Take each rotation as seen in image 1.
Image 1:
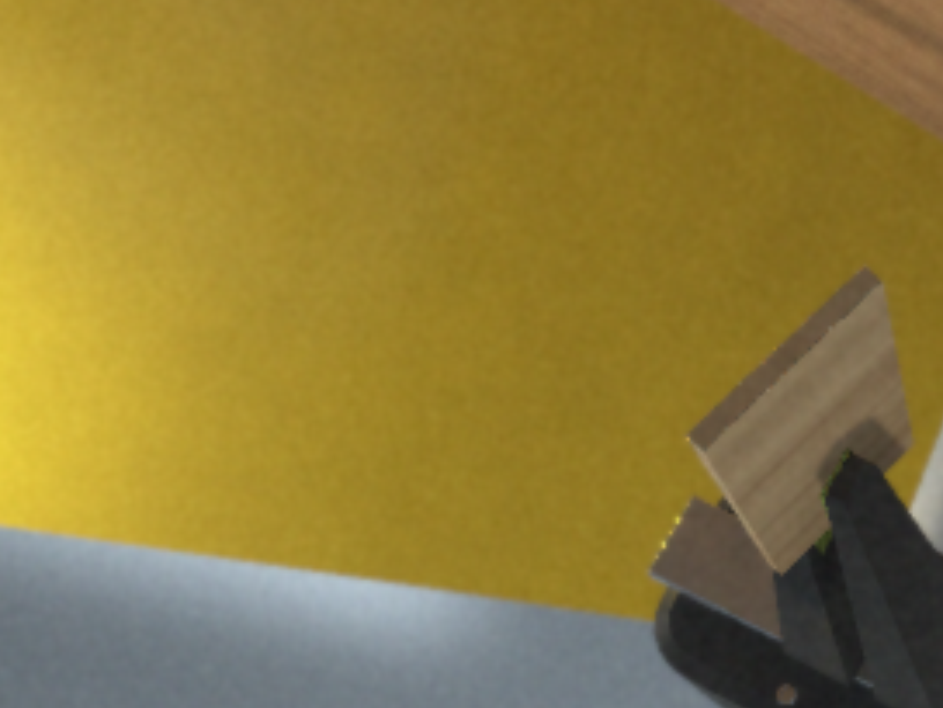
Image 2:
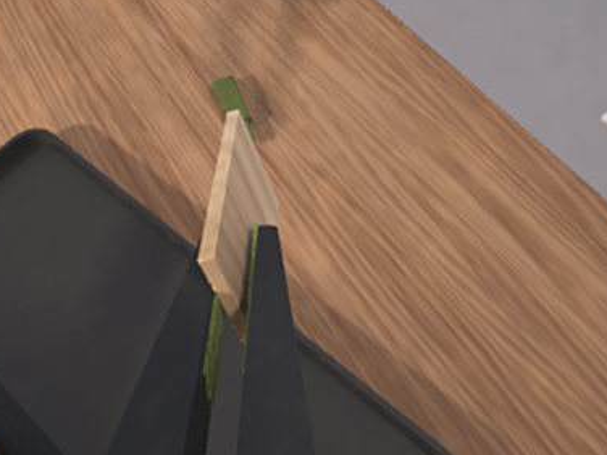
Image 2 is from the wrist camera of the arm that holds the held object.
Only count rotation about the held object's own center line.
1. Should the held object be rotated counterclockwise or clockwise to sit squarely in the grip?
counterclockwise

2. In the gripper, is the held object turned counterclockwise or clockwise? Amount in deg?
clockwise, 16°
